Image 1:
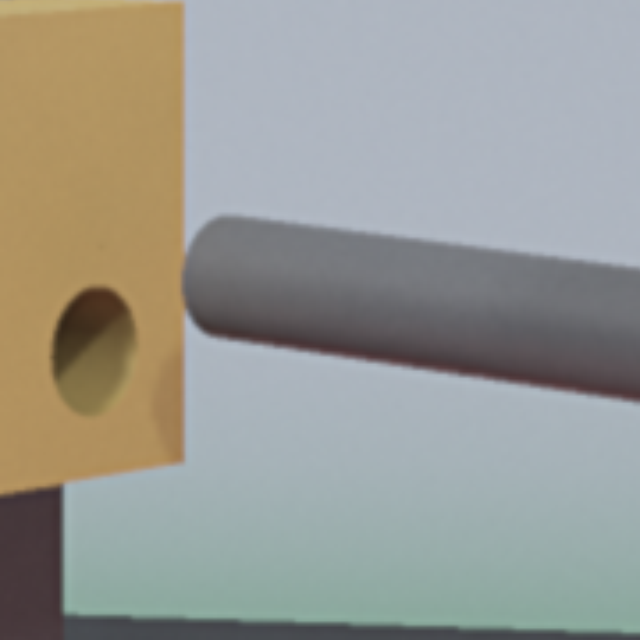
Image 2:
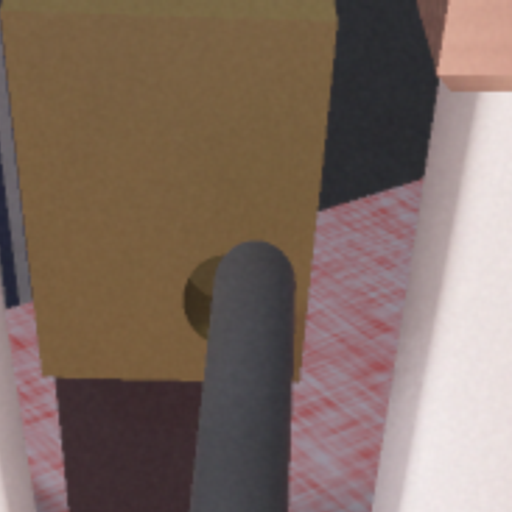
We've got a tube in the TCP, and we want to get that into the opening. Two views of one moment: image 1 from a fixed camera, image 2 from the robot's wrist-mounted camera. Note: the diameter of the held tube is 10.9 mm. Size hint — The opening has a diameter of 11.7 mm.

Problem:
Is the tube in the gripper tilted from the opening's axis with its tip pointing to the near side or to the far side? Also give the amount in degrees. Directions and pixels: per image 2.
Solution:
near side, 0.7 deg
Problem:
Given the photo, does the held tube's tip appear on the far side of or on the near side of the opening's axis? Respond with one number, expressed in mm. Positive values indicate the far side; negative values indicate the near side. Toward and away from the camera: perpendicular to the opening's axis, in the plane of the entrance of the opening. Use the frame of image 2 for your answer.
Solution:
-6.9
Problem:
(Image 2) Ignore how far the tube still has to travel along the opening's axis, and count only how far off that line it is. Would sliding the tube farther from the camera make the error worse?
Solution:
No
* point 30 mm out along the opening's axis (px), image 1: (363, 383)
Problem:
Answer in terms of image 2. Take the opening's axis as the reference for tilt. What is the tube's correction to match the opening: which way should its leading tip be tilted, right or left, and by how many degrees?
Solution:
Left, 3.6 degrees
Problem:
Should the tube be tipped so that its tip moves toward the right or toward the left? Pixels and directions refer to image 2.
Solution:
Its tip should move toward the left.
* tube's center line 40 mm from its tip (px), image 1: (583, 327)
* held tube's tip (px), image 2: (254, 287)
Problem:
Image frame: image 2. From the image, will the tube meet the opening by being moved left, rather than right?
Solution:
Yes
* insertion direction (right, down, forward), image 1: [-0.68, -0.03, 0.73]
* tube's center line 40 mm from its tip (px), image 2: (241, 474)
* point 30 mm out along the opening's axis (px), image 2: (225, 421)
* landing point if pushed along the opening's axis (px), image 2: (252, 243)
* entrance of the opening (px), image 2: (223, 301)
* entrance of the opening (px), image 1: (94, 351)
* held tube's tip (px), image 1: (224, 276)
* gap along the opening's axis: 11.7 mm
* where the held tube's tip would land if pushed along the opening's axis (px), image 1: (122, 265)
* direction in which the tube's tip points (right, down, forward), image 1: [-0.63, -0.05, 0.77]
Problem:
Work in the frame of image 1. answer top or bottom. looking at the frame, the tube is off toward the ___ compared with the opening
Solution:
top
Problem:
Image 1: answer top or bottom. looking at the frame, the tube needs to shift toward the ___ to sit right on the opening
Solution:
bottom
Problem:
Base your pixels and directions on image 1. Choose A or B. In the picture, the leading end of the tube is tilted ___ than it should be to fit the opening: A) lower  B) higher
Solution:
B
